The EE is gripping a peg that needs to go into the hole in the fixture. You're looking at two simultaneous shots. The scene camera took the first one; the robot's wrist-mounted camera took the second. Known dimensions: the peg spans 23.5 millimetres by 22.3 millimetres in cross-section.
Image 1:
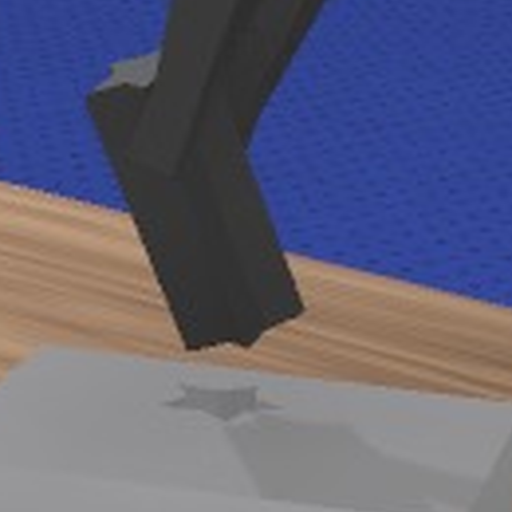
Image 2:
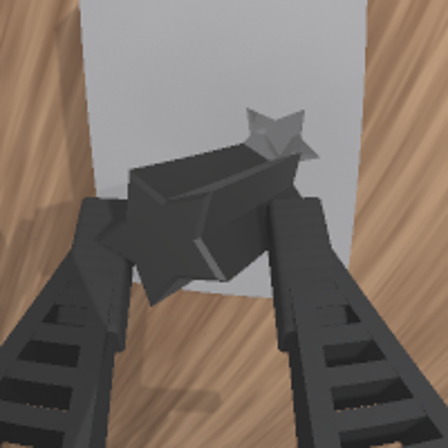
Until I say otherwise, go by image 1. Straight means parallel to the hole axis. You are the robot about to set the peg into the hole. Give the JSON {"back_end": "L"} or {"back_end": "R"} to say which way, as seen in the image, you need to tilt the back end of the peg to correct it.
{"back_end": "R"}
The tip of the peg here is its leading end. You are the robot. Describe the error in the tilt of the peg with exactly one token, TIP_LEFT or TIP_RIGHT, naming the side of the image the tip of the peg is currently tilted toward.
TIP_RIGHT
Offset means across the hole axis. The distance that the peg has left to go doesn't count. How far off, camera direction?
2 mm too close to the camera.
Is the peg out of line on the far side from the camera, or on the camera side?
On the camera side, 2 mm.
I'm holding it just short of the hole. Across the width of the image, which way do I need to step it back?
To the left.
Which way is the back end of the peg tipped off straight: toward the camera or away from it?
The back end is tipped toward the camera.
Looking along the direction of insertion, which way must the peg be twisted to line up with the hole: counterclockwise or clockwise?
counterclockwise
